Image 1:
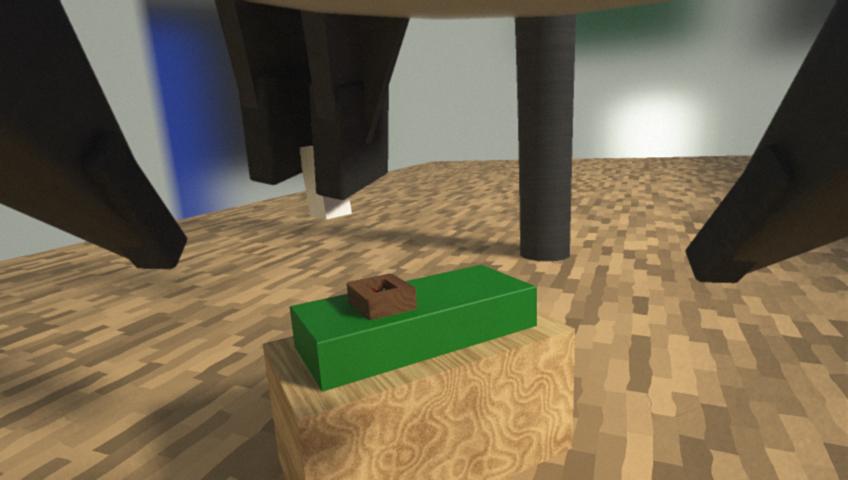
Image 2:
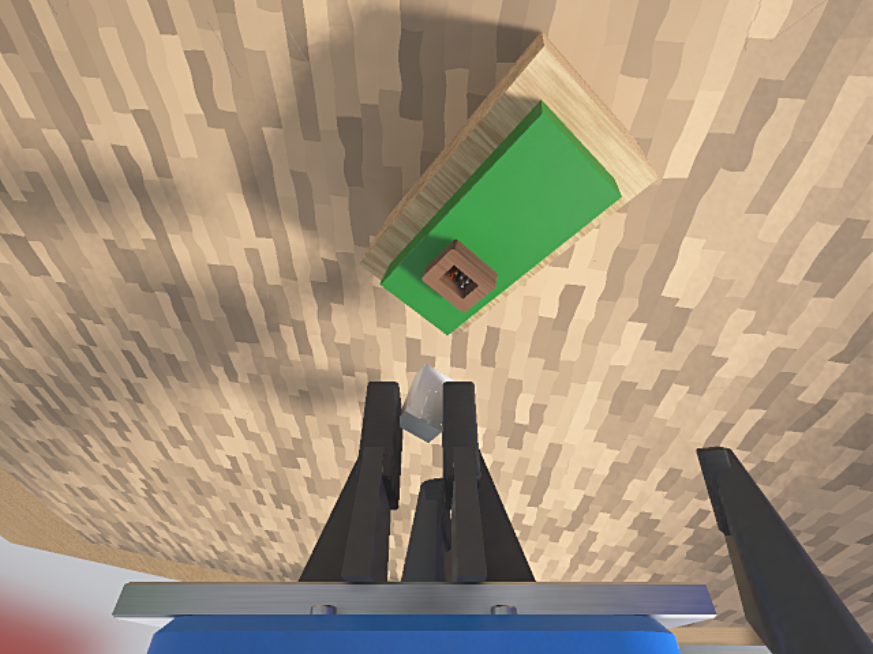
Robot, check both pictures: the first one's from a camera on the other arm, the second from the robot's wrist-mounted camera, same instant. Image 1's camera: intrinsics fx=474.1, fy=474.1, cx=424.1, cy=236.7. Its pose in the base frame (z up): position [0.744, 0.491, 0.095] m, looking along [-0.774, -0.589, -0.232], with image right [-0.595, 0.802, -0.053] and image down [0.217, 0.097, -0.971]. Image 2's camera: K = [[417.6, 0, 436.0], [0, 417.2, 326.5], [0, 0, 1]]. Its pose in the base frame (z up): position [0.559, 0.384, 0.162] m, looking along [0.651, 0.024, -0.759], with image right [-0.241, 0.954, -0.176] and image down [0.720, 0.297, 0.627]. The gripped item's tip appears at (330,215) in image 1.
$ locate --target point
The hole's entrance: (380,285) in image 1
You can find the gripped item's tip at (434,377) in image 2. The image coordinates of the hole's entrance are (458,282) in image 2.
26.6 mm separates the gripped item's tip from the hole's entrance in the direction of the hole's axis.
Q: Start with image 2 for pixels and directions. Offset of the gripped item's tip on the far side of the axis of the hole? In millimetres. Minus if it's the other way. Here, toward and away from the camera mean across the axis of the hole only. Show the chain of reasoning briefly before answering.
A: Image 2: tip at (434,377), hole at (458,282)
Image 1: tip at (330,215), hole at (380,285)
Let g be the gap along the axis, d the offset away from image 2's camera, and s the offset to the right in image 2
s ≈ -0.1 mm
In image 2 it looks 30.7 mm out along the axis: 0.56 g + 0.83 d = 30.7
In image 1 it looks 20.4 mm out along the axis: 0.95 g - 0.25 d - 0.2 s = 20.4
Solving: g = 26.5 mm, d = 19.1 mm
Answer: 19.1
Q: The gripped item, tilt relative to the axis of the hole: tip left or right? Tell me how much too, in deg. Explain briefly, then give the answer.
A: Tip at (434,377)
10 mm back along its center line: (426,401)
If it were straight, that would be at (428,401)
The difference has a component of 2.2 px left
At about 3.37 px/mm, that's 2.2 / 3.37 = 0.7 mm
Its rear end leans asin(0.7 / 10) = 4° that way, so its tip points right
Answer: right, 4°
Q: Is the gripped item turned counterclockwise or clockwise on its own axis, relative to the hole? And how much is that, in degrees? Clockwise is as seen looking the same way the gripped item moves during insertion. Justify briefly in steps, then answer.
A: Across its tip, its midline runs from (420,369) to (448,385)
Matched to the hole, that would run from (421,367) to (446,387)
So it's rolled about 9° counterclockwise
Answer: counterclockwise, 9°
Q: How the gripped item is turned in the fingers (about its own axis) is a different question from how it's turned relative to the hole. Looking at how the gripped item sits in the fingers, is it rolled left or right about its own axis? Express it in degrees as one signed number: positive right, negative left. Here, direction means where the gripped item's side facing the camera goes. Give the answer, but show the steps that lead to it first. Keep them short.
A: Across its tip, its midline runs from (420,369) to (448,385)
Square in the fingers, that would run from (418,374) to (450,380)
So it's rolled about 30° right
Answer: 30
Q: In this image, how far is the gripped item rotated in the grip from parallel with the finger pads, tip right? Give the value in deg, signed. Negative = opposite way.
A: 14
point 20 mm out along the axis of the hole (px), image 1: (375,225)
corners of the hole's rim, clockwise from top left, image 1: (362,283), (384,278), (398,287), (375,292)
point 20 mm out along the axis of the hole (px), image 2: (449,319)
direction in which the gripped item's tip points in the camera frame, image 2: [0.24, -0.63, 0.74]
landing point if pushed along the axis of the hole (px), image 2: (447,325)
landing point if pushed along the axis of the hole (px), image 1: (339,305)
